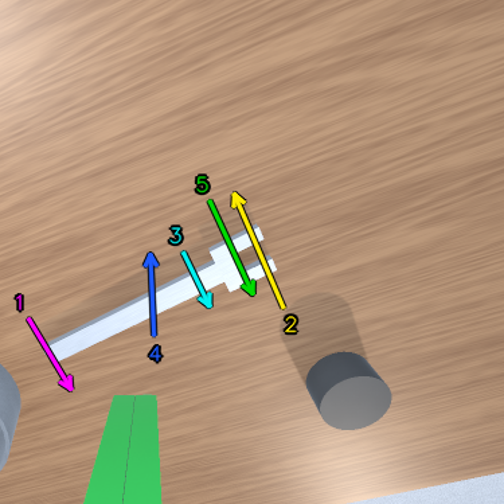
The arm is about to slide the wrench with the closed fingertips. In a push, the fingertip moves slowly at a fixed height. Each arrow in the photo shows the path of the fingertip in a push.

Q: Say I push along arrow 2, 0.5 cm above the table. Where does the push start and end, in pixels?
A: From (283, 307) to (234, 194)

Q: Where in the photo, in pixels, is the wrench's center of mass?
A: (159, 299)

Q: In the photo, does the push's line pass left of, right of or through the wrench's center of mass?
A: Right of it

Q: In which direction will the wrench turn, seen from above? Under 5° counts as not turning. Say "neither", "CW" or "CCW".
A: CCW
